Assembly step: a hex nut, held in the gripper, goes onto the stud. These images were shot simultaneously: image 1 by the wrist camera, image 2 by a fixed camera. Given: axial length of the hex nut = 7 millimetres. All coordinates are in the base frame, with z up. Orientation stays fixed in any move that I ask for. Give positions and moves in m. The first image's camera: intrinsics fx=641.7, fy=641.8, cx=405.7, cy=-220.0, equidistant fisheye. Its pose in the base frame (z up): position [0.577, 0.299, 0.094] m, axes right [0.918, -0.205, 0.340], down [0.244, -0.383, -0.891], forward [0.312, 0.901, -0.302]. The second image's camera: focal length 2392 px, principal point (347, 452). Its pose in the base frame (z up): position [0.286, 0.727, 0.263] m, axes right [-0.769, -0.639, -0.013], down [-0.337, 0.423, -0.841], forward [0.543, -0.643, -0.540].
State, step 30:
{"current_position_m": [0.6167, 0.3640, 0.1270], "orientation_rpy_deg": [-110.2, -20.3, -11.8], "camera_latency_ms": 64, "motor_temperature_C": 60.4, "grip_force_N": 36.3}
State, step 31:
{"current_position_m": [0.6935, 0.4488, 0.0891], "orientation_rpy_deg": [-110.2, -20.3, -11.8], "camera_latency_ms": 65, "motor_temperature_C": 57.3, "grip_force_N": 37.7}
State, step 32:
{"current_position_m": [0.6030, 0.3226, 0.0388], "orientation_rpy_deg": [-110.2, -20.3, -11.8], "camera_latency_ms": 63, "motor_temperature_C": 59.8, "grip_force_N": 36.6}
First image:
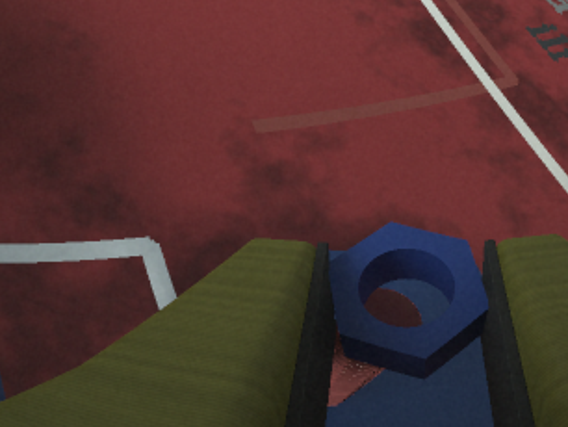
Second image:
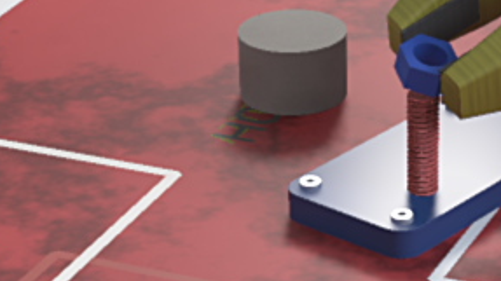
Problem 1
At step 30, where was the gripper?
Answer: [0.6167, 0.3640, 0.1270]
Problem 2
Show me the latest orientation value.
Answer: [-110.2, -20.3, -11.8]
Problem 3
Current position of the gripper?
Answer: [0.6030, 0.3226, 0.0388]
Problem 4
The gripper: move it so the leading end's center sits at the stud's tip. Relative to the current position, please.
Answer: [-0.0007, 0.0009, -0.0036]
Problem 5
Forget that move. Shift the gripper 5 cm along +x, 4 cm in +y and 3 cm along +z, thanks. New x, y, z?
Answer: [0.6530, 0.3626, 0.0688]
